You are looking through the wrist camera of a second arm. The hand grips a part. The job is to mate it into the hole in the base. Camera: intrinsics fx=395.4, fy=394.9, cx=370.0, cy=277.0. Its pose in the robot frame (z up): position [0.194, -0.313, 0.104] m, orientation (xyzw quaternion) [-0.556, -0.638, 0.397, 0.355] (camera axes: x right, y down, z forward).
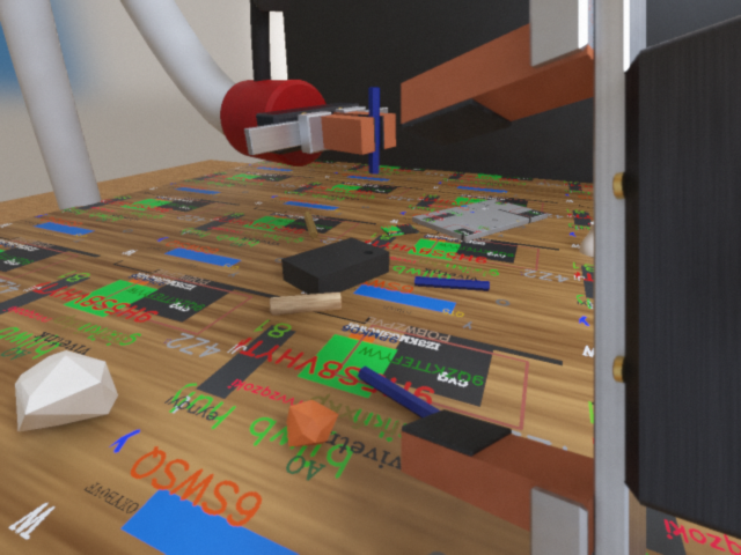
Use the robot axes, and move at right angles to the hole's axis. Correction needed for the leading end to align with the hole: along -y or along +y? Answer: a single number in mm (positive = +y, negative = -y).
-4
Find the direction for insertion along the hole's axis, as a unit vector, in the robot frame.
[0.00, 0.00, -1.00]
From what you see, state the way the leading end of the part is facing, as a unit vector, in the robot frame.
[-0.03, 0.01, -1.00]
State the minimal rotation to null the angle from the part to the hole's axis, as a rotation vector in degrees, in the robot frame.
[-1, -2, 0]
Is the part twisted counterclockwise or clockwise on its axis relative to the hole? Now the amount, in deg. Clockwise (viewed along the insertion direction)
Can't tell exactly from this view: probably between 25° clockwise and 25° counterclockwise. I'd look again from closer, or from another side.
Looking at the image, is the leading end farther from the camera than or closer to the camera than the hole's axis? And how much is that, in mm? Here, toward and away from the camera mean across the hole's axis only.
Can't tell exactly from this view: somewhere between 6 mm closer and 4 mm farther. I'd look again from closer, or from another side.
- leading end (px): (374, 173)
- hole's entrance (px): (368, 252)
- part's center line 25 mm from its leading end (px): (374, 134)
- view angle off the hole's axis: 68°
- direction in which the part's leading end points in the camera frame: [0.00, 0.89, 0.46]
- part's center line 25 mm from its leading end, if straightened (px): (374, 134)
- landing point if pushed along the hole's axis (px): (372, 254)
